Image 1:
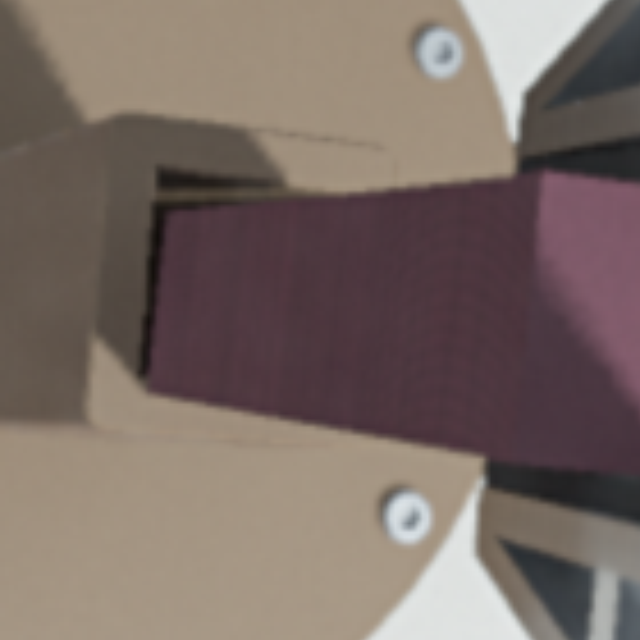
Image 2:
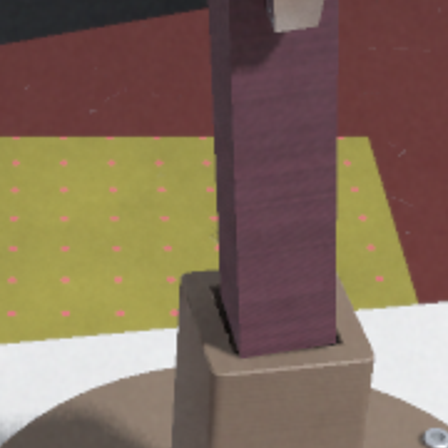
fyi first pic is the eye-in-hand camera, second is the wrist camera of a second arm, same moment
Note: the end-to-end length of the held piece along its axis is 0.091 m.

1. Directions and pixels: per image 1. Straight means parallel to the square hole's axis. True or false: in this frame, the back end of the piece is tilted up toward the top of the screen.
False
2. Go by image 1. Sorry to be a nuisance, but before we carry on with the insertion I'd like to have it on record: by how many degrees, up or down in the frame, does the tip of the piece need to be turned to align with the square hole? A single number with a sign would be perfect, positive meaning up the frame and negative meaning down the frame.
-2°
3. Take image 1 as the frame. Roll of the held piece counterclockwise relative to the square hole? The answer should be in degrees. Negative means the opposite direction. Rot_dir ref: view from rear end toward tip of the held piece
-1
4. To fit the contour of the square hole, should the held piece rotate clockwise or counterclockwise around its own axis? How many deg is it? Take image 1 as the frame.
1° counterclockwise
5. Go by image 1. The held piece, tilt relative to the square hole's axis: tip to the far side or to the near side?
Far side
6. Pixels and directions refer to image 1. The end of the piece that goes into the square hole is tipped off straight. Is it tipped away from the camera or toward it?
away
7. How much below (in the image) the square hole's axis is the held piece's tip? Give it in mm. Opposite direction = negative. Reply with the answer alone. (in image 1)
2.9
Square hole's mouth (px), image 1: (246, 282)
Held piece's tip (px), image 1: (244, 313)
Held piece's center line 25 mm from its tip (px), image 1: (325, 317)
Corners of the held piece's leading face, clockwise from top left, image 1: (167, 212), (340, 234), (320, 412), (146, 394)
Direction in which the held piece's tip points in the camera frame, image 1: [-0.34, 0.00, 0.94]
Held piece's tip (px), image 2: (276, 318)
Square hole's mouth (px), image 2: (275, 314)
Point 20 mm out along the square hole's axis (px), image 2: (283, 223)
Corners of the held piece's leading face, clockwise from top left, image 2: (220, 294), (311, 279), (335, 343), (240, 358)
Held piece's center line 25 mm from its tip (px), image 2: (275, 210)
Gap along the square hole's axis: 1.5 mm
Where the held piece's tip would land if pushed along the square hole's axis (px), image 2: (276, 324)
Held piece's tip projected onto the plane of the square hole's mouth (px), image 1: (238, 314)
